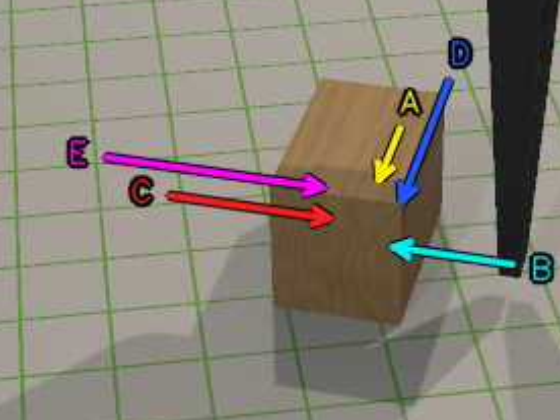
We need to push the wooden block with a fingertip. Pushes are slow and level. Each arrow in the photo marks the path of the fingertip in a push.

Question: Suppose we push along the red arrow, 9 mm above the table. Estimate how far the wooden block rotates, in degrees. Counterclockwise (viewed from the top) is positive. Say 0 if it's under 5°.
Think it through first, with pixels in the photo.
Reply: The push goes from [169, 195] to [329, 218].
In the photo, it goes mostly right.
The center of mass is at [359, 198]. Projected to the push's height, it's at [359, 223].
The push's line passes through the center of mass.
Pushing right, through the center of mass, slides it with almost no turn.
Answer: 0
